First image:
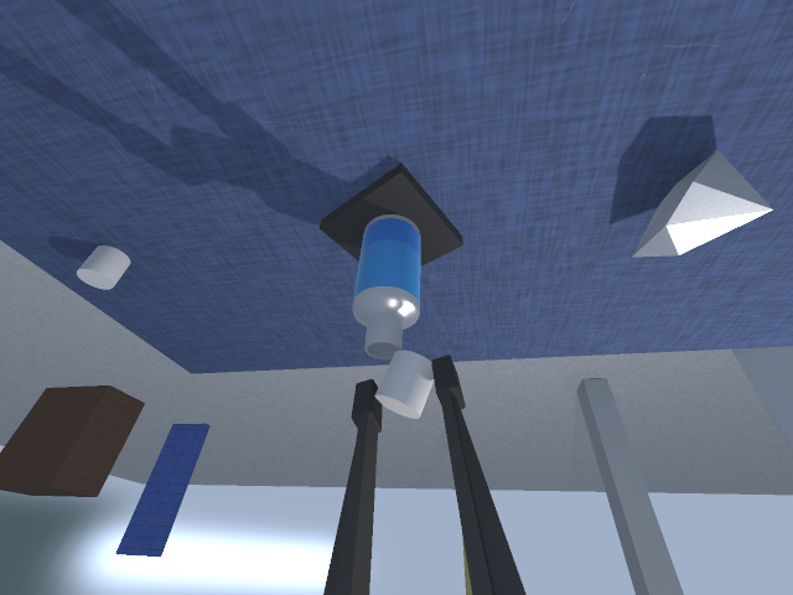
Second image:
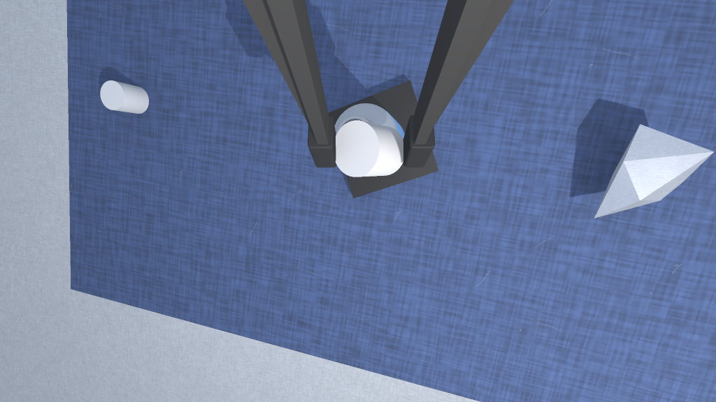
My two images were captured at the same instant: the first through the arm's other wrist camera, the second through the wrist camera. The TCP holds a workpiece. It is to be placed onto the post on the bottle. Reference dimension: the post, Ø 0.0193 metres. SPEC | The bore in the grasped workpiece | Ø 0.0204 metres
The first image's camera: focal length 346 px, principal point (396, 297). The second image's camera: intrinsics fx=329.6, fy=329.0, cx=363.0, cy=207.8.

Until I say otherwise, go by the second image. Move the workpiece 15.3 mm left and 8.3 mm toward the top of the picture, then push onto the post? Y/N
No. Swing the workpiece's rear end 22 deg right, pivoting on its leading end. Then make that move, and slide it straight on.
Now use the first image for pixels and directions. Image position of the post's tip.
(383, 350)
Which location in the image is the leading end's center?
(415, 362)
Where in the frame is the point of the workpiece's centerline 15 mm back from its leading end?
(404, 388)
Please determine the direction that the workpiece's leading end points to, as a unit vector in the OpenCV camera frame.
[0.40, -0.78, 0.49]
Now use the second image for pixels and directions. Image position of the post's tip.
(355, 134)
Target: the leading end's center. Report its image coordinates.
(383, 151)
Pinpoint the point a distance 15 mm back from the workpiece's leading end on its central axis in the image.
(367, 150)
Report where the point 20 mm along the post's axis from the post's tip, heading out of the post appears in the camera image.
(345, 132)
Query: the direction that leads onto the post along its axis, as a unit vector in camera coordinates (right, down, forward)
[0.20, -0.15, 0.97]
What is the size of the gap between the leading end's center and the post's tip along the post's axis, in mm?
4.4 mm
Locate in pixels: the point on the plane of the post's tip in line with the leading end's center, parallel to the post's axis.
(385, 151)
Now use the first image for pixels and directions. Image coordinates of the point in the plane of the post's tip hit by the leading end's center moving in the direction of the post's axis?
(416, 354)
